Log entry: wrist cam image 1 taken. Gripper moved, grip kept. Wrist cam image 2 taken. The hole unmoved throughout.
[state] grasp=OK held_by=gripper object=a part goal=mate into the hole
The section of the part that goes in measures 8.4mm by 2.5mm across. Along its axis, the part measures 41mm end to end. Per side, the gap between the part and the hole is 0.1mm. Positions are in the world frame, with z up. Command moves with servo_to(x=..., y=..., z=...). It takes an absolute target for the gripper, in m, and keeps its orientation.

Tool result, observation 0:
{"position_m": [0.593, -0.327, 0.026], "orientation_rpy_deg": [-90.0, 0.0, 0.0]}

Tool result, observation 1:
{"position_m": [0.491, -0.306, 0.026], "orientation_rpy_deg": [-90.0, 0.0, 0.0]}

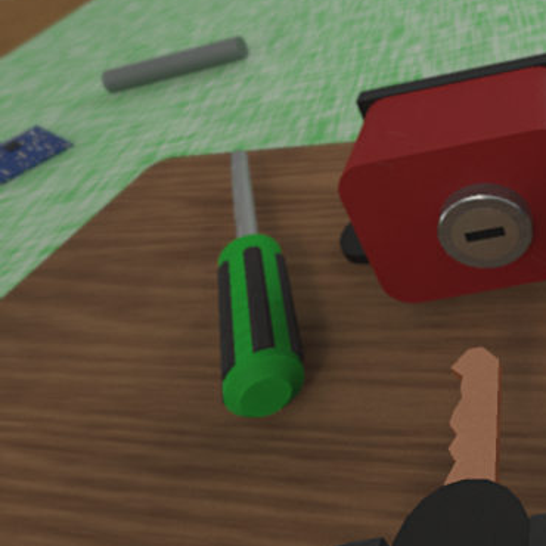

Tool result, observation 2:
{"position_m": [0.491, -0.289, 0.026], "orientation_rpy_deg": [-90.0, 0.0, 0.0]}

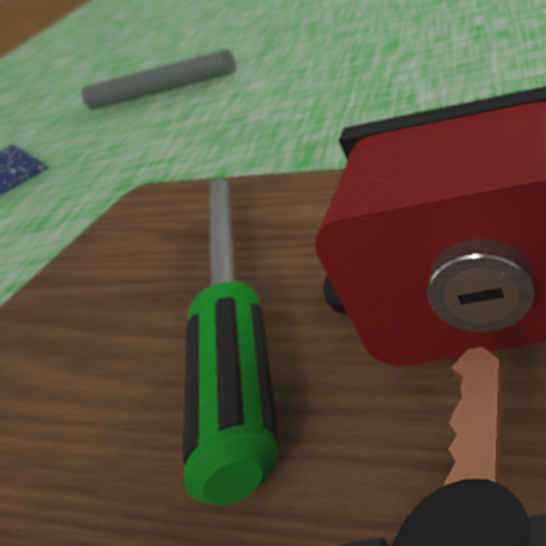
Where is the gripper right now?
[0.491, -0.289, 0.026]
